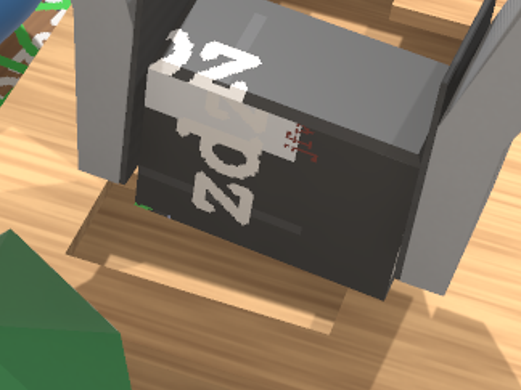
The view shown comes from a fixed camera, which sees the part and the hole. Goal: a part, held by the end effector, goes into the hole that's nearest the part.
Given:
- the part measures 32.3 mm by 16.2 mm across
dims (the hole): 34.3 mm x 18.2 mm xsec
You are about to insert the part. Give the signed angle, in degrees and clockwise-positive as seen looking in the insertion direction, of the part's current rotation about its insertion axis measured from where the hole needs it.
+4°
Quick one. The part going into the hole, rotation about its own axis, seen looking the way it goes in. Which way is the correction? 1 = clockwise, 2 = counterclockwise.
2
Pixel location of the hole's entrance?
(217, 247)
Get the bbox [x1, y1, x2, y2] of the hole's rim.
[64, 167, 366, 335]
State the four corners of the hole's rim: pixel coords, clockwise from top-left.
(115, 167), (366, 241), (329, 335), (64, 254)
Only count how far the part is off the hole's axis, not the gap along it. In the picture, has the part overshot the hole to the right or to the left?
It has overshot to the right.
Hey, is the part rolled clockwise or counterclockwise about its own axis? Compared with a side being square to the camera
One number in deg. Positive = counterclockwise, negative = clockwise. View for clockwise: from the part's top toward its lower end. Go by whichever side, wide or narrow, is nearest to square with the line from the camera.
-13
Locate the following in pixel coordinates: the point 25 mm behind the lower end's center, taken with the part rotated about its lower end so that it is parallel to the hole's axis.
(310, 47)
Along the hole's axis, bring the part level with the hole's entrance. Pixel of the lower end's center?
(272, 258)
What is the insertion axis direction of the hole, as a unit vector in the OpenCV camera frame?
[-0.09, 0.73, 0.68]
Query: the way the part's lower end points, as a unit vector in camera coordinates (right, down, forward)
[-0.07, 0.61, 0.79]
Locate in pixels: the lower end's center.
(280, 210)
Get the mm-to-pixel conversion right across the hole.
8.0
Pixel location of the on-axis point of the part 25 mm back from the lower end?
(309, 70)
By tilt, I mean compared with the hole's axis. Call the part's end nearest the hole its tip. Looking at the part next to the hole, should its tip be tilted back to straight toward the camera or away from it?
Its tip should be tilted back toward the camera.
